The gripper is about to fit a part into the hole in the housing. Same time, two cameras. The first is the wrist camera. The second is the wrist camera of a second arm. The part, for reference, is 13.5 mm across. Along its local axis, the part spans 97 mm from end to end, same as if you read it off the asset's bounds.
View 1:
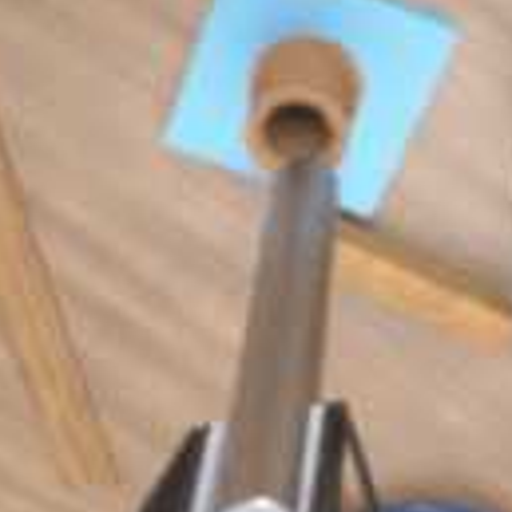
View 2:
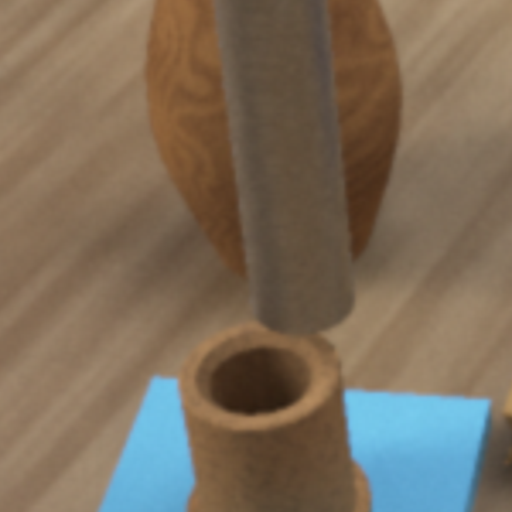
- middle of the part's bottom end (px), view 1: [306, 186]
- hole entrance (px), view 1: [296, 136]
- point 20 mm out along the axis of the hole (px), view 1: [287, 182]
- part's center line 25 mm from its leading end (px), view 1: [296, 252]
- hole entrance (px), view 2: [259, 372]
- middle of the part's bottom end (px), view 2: [303, 302]
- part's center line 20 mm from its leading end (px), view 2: [290, 179]
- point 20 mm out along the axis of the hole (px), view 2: [241, 253]
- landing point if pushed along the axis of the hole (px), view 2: [310, 350]
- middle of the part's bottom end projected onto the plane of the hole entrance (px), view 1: [309, 168]
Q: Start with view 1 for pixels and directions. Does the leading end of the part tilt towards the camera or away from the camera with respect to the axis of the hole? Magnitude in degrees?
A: 1° towards
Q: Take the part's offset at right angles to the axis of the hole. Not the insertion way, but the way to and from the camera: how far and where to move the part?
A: 6.7 mm closer to the camera
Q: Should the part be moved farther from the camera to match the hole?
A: No
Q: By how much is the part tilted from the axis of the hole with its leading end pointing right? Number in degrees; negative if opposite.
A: -1
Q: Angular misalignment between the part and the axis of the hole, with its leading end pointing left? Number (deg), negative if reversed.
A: 1
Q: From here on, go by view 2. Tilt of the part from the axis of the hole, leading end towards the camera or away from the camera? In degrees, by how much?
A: 1° towards
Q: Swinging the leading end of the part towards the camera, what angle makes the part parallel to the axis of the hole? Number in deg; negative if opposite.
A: -1
